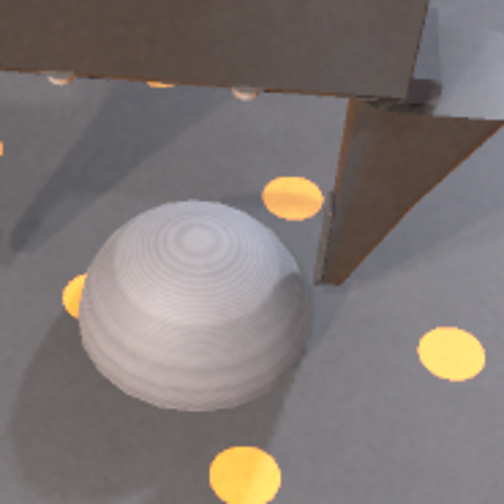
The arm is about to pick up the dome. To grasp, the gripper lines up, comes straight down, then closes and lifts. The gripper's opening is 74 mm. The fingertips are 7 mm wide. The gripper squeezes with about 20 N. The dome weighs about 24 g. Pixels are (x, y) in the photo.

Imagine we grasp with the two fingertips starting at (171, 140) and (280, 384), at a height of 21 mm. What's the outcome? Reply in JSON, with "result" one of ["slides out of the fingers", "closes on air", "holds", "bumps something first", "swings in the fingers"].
{"result": "slides out of the fingers"}
